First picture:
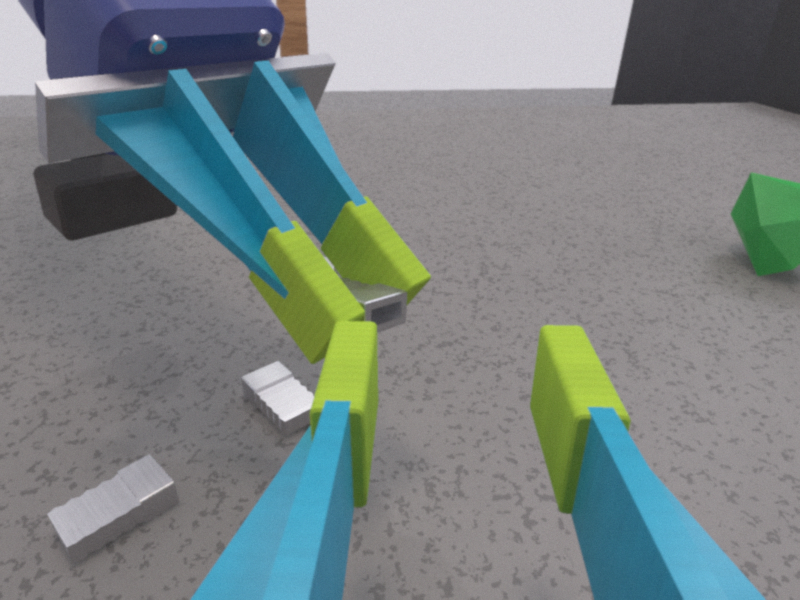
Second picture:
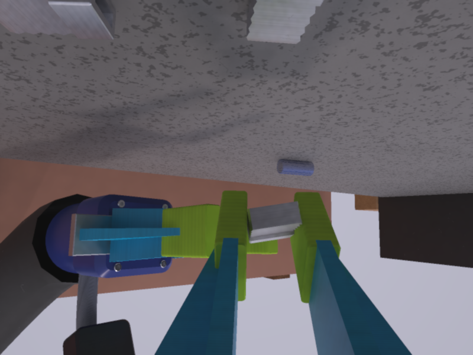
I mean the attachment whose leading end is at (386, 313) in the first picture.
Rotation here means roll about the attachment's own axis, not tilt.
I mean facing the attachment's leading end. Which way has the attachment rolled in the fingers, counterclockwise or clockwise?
clockwise

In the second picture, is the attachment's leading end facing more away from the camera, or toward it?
away

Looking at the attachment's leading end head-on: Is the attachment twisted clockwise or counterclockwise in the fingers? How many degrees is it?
10 deg clockwise
